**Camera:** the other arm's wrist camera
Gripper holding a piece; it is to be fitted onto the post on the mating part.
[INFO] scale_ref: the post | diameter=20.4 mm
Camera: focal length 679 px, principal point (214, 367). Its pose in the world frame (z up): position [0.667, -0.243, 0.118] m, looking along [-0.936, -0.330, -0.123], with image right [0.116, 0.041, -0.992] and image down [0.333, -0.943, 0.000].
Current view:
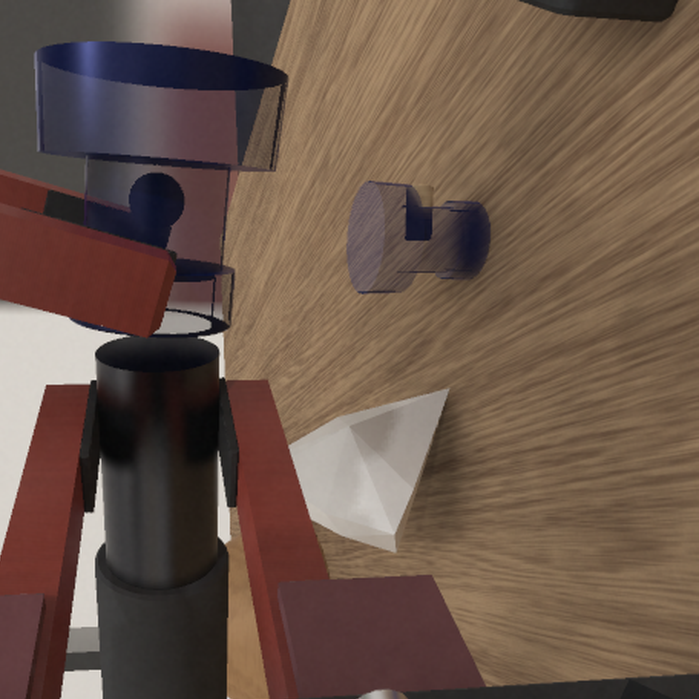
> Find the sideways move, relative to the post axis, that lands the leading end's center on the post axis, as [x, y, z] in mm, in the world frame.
[3.1, 0.0, -1.0]
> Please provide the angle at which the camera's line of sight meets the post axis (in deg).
72°
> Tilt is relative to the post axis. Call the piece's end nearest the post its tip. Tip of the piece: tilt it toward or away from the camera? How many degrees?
Away, 5°
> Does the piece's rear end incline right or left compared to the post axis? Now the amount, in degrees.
right, 4°
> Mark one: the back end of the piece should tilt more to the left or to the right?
left
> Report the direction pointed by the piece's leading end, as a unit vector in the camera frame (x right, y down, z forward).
[-0.08, 0.96, 0.25]
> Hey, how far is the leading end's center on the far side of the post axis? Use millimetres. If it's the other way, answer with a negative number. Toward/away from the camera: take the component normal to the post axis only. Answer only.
3
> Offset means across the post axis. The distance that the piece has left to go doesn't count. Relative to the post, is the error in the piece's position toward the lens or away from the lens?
Away from the lens
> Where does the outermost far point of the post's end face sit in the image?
(157, 333)
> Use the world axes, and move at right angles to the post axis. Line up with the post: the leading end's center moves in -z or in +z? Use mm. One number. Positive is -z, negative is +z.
1
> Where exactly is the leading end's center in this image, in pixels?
(150, 320)
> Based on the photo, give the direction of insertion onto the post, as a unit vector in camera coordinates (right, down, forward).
[-0.01, 0.94, 0.33]
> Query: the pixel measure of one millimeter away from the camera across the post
1.9
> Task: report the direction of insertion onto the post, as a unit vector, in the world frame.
[0.00, -1.00, -0.03]
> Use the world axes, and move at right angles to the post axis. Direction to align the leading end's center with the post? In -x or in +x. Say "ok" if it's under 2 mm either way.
+x
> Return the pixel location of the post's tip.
(157, 351)
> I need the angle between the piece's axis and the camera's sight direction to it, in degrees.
79°
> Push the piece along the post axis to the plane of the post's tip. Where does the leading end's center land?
(151, 345)
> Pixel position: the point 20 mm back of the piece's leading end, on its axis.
(157, 196)
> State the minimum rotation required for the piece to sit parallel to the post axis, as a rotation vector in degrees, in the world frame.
[5, 0, -4]
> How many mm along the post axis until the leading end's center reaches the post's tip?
4 mm
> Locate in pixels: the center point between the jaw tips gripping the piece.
(165, 269)
